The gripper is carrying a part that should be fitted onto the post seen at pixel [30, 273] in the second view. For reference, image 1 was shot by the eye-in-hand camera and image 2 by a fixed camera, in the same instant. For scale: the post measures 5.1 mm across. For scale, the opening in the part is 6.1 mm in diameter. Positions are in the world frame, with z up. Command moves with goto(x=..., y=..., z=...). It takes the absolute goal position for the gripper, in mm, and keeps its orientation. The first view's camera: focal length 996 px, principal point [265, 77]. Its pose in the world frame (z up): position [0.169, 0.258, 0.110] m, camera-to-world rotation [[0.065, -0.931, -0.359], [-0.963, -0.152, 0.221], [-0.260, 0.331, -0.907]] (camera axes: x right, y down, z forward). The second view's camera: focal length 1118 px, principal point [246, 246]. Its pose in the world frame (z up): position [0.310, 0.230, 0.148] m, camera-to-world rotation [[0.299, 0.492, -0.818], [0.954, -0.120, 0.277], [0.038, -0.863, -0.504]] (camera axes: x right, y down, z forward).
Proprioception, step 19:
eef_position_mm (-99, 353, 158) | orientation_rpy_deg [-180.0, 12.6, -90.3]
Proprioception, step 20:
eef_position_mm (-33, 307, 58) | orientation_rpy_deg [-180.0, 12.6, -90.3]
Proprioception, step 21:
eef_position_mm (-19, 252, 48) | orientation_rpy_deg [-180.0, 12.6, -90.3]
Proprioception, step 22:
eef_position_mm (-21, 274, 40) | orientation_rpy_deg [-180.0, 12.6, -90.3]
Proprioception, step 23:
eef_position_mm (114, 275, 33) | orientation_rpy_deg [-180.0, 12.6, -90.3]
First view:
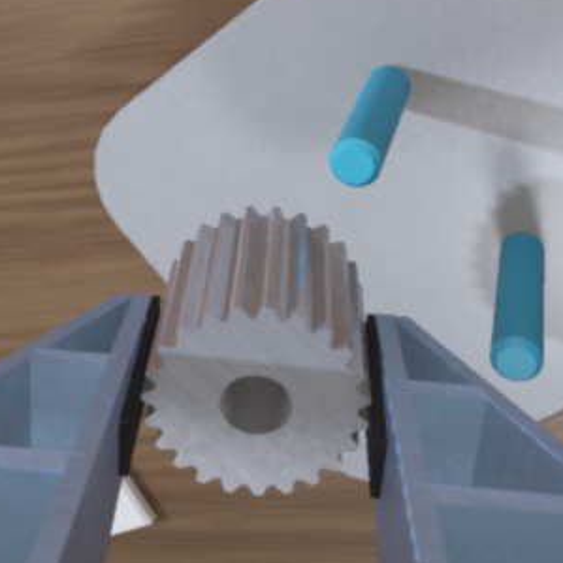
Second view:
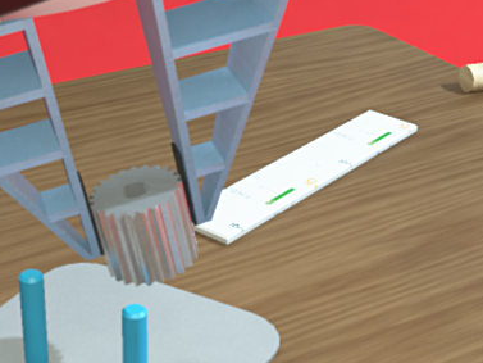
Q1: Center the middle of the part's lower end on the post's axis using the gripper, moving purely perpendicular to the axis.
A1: goto(x=110, y=250, z=33)

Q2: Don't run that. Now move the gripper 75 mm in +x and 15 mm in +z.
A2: goto(x=189, y=275, z=48)

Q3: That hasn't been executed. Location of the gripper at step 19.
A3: (-99, 353, 158)
